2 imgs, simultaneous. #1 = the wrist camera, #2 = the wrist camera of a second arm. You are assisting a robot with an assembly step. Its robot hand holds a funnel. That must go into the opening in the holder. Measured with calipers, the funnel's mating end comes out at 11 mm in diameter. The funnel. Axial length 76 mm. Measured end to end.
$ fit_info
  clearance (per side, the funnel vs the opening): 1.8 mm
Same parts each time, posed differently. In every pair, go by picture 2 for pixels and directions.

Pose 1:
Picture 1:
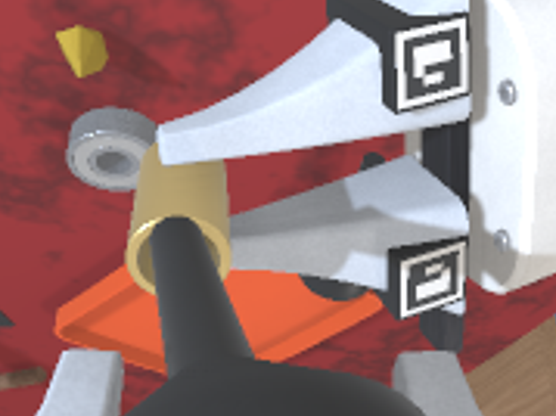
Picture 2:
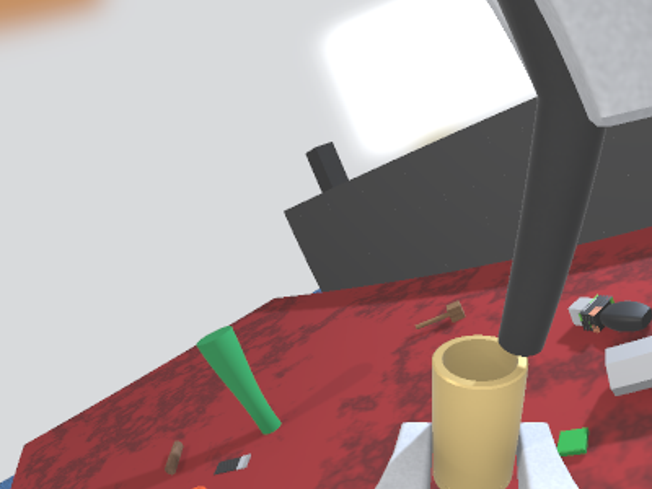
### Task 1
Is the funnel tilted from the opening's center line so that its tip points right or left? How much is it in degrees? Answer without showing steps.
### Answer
Left, 7 degrees
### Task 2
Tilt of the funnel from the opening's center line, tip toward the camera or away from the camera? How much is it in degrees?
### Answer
Away, 8 degrees
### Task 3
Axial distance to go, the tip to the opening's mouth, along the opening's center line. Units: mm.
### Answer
4.3 mm

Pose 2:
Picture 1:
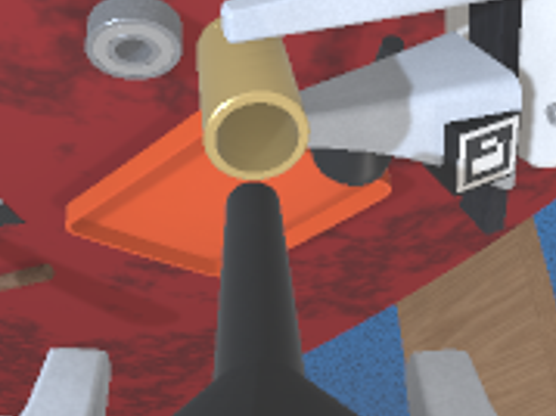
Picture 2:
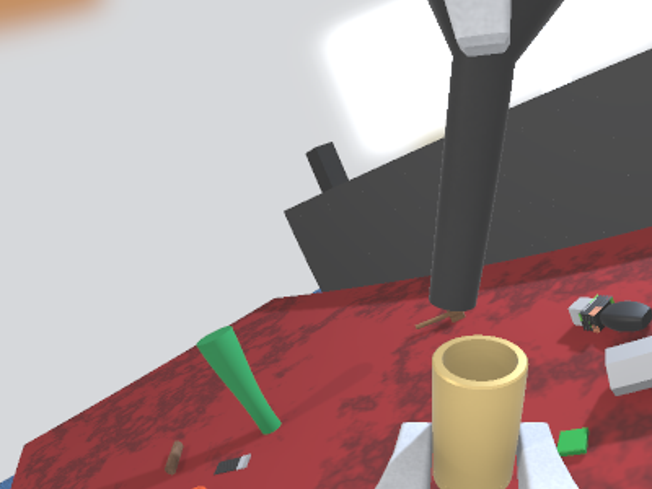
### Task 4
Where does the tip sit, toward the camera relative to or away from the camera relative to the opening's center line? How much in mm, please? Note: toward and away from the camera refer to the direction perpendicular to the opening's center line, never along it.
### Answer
Away, 2.1 mm
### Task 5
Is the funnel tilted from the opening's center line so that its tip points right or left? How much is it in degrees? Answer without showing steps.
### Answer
Left, 6 degrees
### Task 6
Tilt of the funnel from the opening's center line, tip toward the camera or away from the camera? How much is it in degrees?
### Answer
Toward, 4 degrees
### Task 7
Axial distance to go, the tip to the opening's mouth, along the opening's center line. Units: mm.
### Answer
11.2 mm
